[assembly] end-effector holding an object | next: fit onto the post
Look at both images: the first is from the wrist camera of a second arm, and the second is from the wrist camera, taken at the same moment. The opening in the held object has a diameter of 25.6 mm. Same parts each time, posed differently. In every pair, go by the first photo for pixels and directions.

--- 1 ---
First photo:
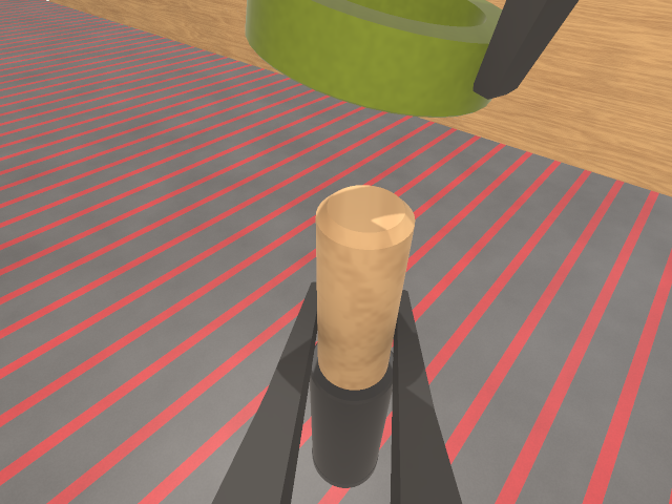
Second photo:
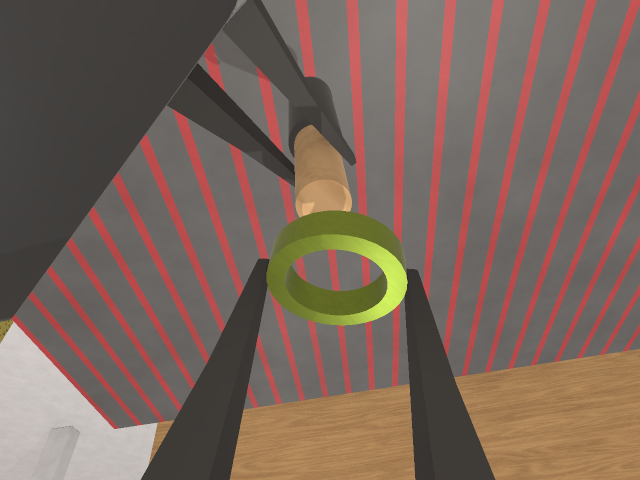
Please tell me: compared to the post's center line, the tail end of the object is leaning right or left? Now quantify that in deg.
right, 11°
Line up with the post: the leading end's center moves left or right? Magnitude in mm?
right, 1 mm
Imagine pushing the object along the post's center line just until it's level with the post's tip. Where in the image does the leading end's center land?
(361, 201)

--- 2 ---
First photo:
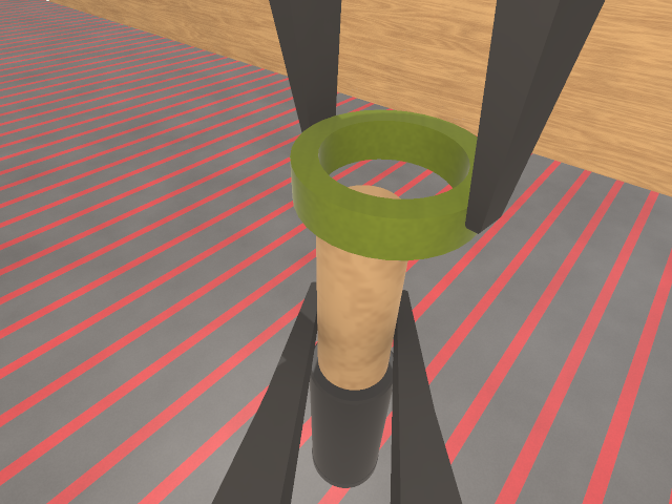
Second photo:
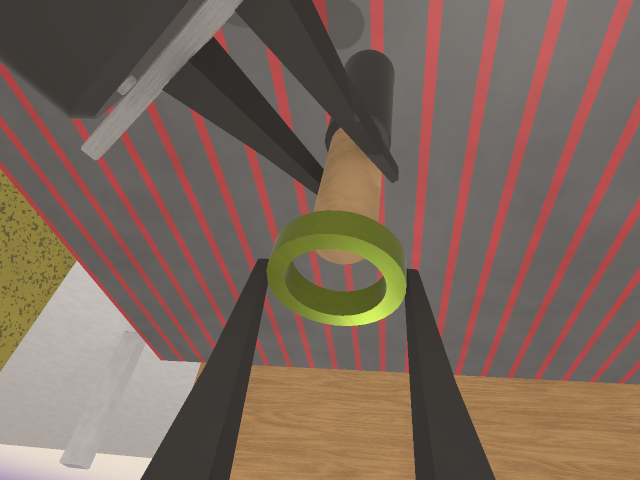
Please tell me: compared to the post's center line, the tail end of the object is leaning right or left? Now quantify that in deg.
0°
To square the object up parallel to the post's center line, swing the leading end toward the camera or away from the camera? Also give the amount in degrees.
0°
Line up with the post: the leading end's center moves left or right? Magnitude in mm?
left, 4 mm
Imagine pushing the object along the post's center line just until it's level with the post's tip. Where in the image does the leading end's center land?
(388, 196)

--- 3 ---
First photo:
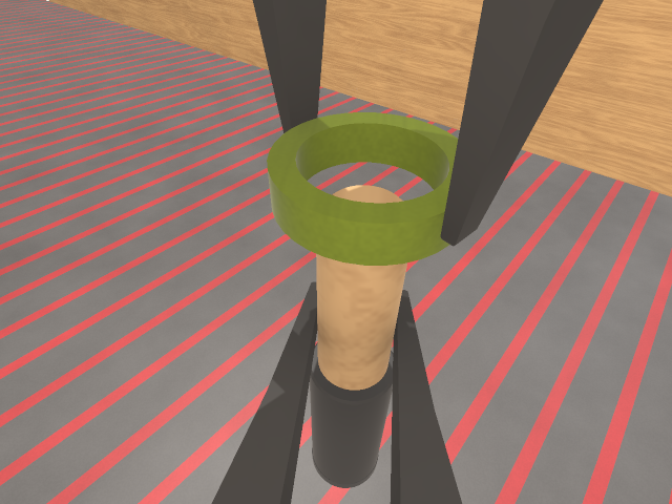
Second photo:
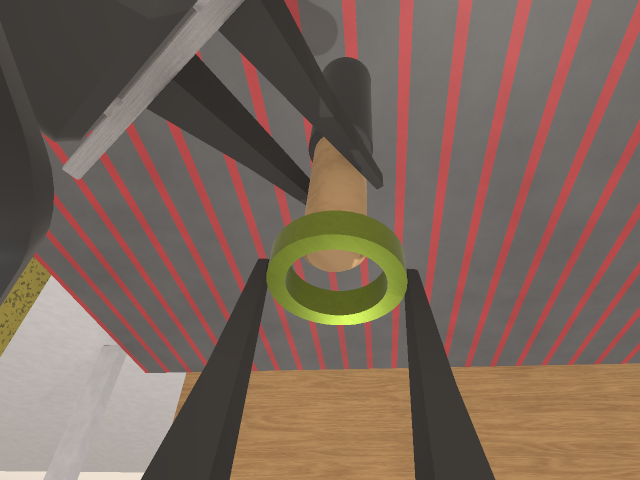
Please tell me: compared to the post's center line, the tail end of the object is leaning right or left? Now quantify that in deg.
0°
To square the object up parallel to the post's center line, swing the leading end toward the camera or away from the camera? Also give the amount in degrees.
0°
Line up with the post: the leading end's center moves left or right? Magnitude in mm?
0 mm
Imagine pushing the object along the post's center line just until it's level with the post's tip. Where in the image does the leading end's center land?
(368, 200)

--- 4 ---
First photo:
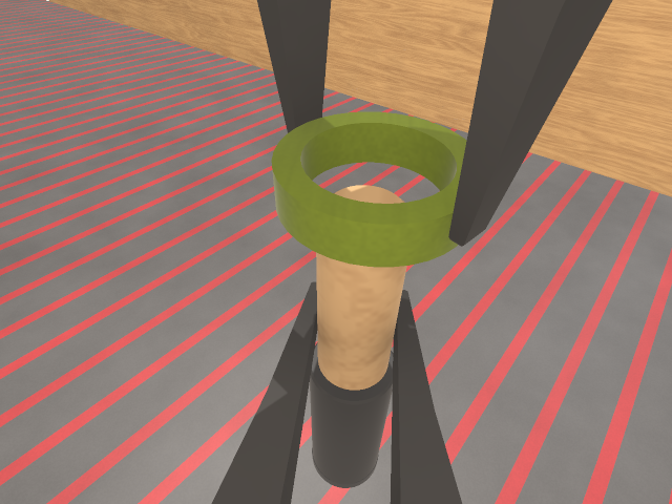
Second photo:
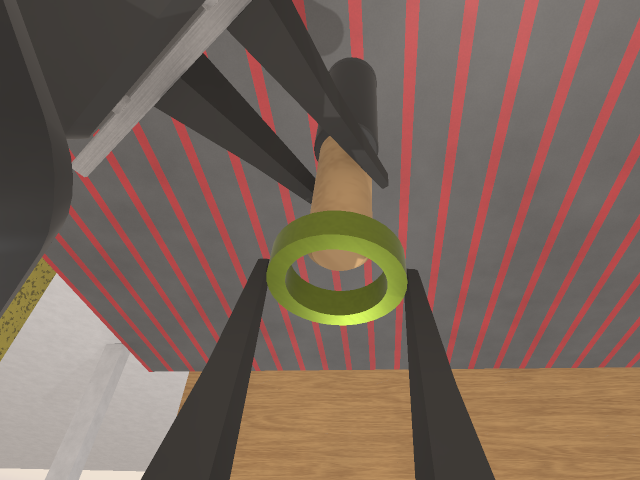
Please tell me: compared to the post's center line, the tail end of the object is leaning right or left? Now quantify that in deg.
0°
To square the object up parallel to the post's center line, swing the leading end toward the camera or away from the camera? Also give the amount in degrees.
0°
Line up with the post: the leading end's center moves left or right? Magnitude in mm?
left, 1 mm
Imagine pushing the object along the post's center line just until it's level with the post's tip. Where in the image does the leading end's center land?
(373, 203)

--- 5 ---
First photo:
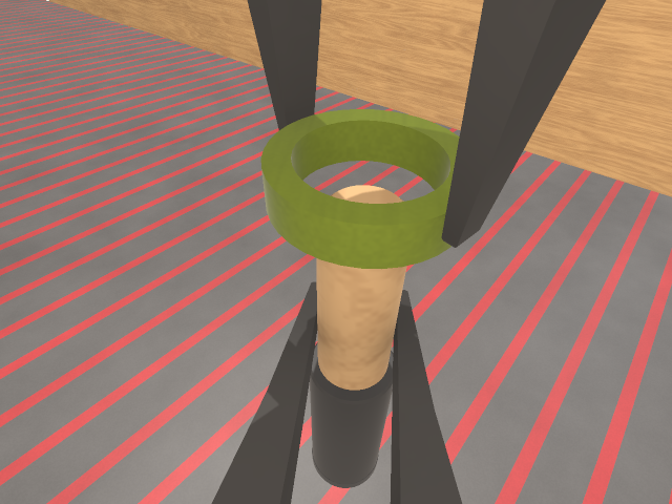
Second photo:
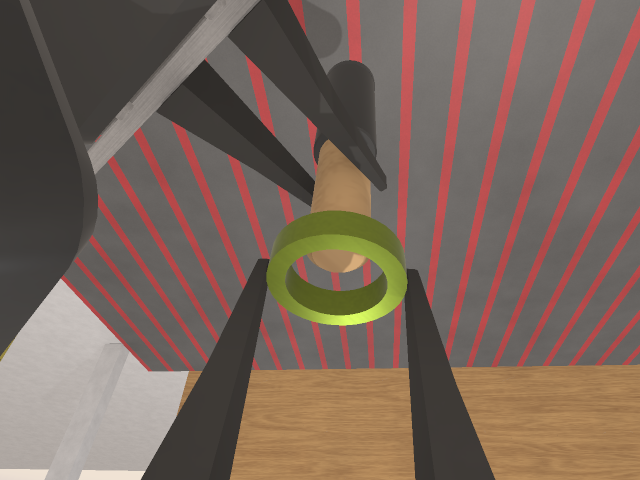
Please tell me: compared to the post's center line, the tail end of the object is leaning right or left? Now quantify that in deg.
0°
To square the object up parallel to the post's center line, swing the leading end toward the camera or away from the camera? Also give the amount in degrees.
0°
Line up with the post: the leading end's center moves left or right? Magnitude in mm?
0 mm
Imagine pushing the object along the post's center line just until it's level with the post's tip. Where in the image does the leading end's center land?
(366, 207)
